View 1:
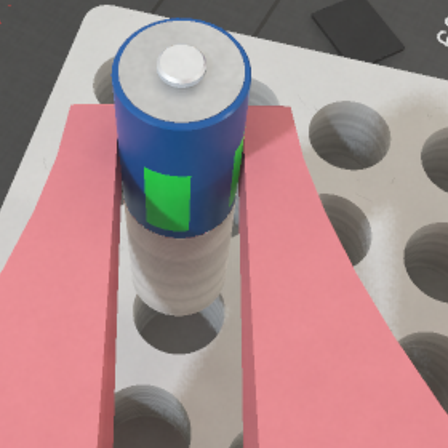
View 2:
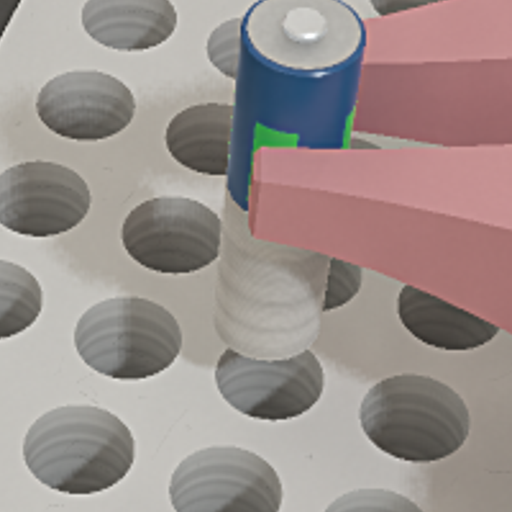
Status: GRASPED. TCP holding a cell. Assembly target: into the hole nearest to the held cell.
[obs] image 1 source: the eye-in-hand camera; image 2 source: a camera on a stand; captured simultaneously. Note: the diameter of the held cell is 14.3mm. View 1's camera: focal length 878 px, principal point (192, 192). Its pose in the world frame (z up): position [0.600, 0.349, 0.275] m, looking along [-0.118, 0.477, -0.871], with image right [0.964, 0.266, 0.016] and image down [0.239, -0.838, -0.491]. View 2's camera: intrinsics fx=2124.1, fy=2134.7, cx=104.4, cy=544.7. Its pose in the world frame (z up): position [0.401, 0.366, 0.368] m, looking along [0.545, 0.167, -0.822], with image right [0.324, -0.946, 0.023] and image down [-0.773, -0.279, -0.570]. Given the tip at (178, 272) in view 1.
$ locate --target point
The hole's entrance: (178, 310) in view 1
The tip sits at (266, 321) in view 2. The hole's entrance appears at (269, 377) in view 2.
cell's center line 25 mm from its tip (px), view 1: (179, 190)
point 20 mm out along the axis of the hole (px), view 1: (179, 257)
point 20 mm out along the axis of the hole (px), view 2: (283, 278)
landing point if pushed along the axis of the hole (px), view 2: (258, 376)
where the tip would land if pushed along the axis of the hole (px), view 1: (178, 301)
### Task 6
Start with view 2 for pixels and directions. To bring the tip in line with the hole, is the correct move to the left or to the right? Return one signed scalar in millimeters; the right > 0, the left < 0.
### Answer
1.5
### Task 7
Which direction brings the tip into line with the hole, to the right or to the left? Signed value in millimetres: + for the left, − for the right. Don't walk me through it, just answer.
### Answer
-1.5
